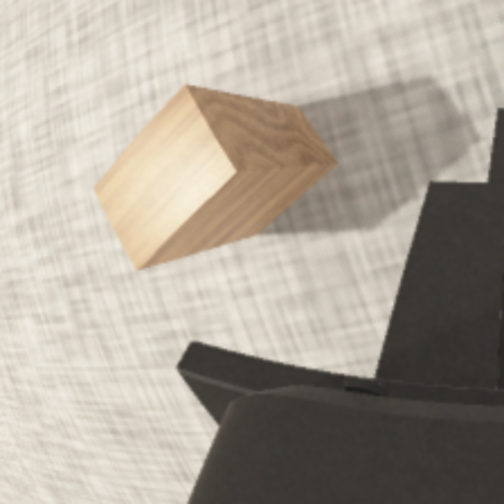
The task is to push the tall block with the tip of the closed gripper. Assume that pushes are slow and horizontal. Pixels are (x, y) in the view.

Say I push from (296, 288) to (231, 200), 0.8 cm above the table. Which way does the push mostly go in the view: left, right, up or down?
up

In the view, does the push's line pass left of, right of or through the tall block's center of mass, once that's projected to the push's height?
Left of it

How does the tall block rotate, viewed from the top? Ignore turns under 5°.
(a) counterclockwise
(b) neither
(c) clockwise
c
